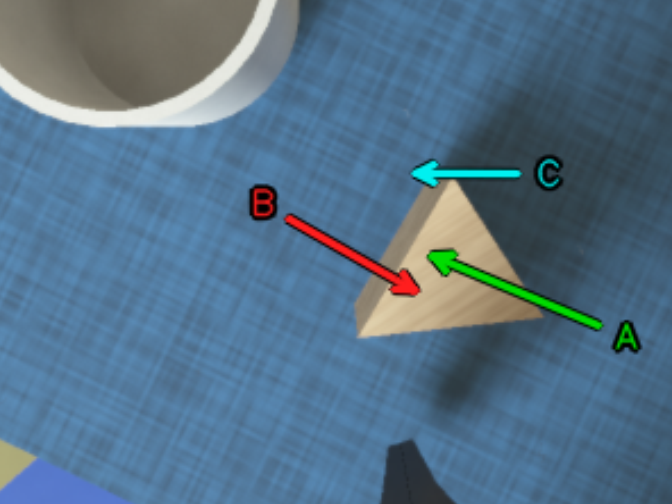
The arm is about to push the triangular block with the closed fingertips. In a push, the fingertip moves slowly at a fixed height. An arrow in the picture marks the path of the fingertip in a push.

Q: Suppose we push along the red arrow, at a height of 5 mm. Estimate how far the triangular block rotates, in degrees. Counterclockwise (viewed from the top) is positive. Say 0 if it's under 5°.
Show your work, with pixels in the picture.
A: The push goes from [288, 218] to [414, 290].
In the picture, it goes mostly right.
The center of mass is at [441, 264]. Projected to the push's height, it's at [435, 255].
The push's line passes below the center of mass.
Pushing right, below the center of mass, turns it counterclockwise.
Answer: 46
